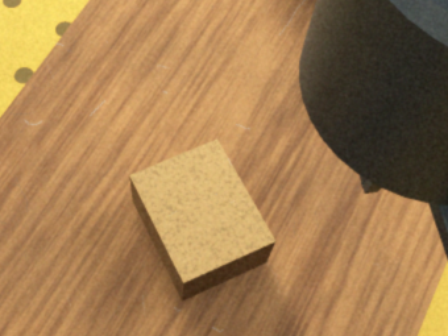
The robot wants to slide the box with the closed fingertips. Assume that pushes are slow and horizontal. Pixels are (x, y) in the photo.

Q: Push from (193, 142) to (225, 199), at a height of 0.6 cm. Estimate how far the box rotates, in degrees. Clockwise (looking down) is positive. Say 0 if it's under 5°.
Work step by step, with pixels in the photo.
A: In the photo, it goes mostly down.
The center of mass is at (199, 220). Projected to the push's height, it's at (198, 227).
The push's line passes right of the center of mass.
Pushing down, right of the center of mass, turns it clockwise.
Answer: 26
